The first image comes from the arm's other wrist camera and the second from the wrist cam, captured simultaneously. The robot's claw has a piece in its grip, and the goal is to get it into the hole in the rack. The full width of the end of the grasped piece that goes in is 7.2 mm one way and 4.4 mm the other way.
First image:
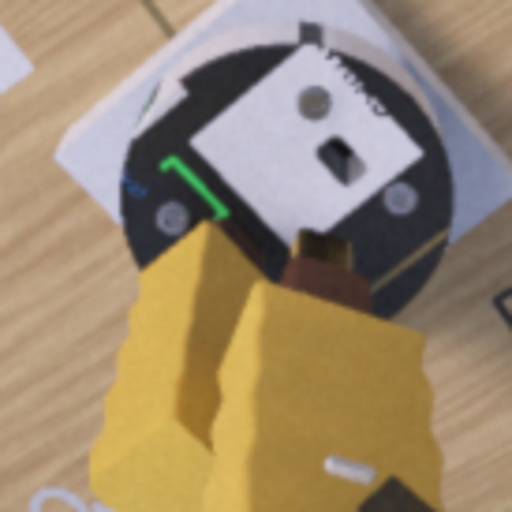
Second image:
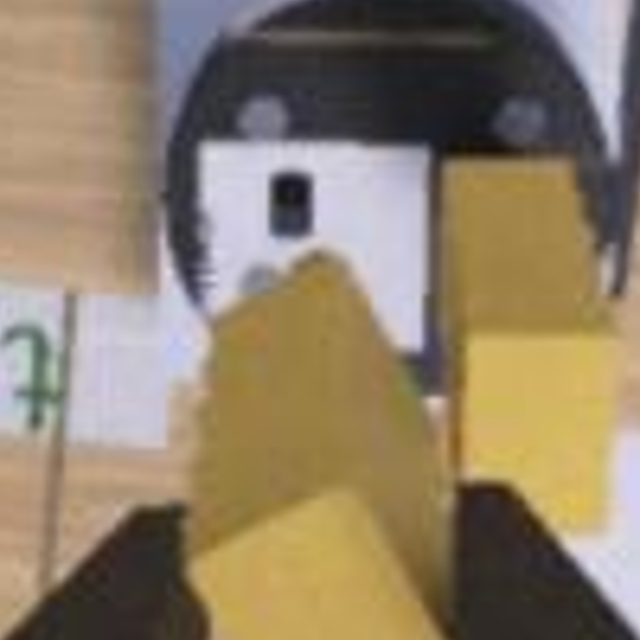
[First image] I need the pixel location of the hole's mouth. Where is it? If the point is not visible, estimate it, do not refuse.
x=341, y=161
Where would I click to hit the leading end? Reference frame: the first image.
x=321, y=247
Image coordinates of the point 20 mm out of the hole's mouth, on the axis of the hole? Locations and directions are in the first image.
x=344, y=218
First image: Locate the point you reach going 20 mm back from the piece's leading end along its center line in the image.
x=321, y=332
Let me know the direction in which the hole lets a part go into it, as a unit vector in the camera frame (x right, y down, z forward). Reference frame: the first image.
[0.01, -0.33, 0.94]
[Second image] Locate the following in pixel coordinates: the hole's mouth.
x=291, y=205
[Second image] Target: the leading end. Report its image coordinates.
x=322, y=285
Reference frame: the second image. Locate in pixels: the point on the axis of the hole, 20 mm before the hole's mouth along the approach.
x=284, y=268
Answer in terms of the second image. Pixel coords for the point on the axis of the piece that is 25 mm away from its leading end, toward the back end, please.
x=325, y=379
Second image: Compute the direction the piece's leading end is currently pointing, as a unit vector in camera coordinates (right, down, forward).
[-0.10, -0.27, 0.96]
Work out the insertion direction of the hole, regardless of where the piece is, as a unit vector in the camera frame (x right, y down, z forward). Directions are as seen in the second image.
[-0.08, -0.29, 0.95]
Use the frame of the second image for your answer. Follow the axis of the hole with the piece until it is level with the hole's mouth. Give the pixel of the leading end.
x=326, y=208
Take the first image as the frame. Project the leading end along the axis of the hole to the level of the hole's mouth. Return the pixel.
x=320, y=175
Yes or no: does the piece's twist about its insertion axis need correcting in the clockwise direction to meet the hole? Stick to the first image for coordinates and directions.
Yes
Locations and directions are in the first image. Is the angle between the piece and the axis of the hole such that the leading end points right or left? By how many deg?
0 degrees
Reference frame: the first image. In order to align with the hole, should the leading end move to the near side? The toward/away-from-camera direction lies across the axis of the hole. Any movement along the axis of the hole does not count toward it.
yes
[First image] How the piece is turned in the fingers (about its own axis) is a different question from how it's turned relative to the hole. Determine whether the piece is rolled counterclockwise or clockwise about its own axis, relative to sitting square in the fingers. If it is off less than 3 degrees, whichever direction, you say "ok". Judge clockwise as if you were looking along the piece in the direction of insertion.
counterclockwise
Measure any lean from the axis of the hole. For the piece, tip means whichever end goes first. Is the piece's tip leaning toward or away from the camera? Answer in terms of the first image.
It's leaning toward the camera.
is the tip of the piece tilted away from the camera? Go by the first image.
no
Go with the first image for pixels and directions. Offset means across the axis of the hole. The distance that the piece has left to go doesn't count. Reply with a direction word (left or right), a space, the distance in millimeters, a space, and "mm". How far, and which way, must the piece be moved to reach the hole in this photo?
right 3 mm
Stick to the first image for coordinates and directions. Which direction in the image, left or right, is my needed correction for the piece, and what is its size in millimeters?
Right, 3 mm
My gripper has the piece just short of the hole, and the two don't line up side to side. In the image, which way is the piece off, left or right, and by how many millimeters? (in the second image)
Right, 4 mm
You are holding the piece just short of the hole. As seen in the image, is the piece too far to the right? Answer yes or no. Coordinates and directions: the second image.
Yes
